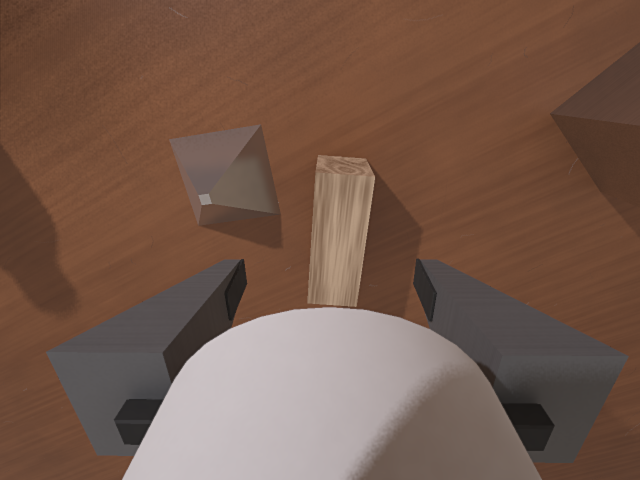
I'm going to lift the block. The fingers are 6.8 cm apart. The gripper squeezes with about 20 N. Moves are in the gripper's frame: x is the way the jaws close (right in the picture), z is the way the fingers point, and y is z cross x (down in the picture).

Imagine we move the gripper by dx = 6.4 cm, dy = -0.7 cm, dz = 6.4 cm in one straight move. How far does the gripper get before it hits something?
About 7.0 cm

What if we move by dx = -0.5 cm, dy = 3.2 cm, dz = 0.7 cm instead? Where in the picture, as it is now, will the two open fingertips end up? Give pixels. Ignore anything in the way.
(246, 321) and (391, 322)

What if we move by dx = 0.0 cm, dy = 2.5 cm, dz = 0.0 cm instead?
(252, 320) and (408, 321)

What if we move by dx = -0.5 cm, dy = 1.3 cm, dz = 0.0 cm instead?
(238, 298) and (400, 298)
